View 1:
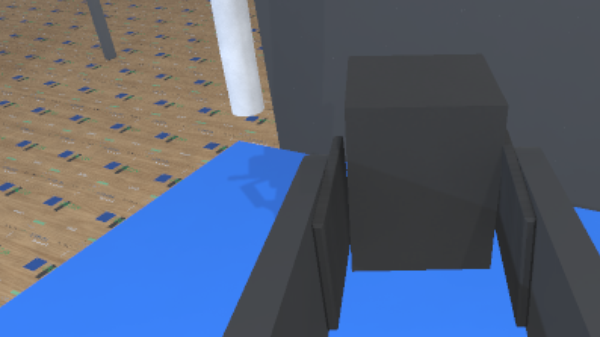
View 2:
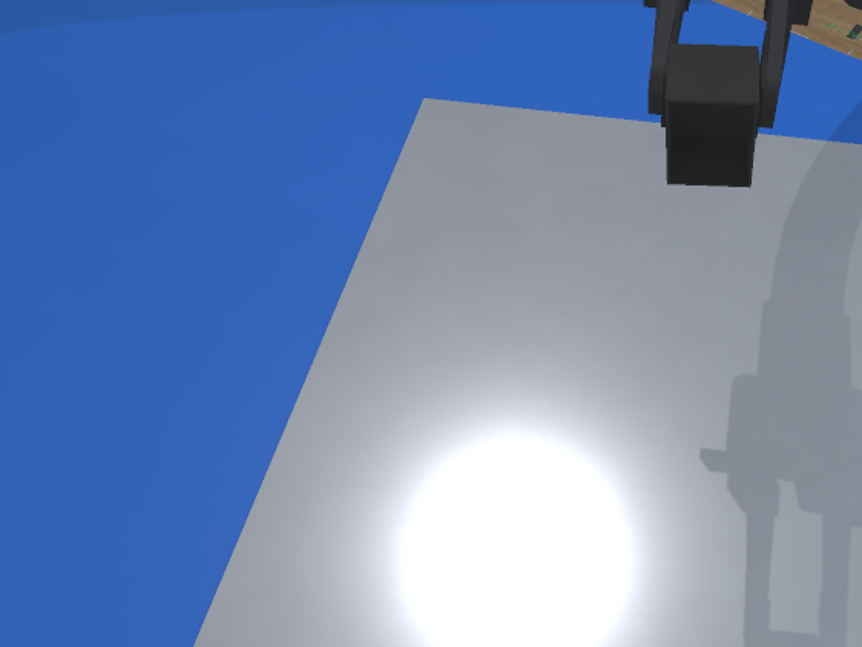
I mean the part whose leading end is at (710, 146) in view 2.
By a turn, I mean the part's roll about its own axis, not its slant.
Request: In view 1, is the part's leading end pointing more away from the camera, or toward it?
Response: away

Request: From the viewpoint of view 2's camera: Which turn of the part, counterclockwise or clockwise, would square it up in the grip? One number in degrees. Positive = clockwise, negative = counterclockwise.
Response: 3

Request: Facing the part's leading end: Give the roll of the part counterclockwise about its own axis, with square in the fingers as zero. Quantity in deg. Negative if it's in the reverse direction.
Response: 3

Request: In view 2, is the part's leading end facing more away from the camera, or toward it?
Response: toward
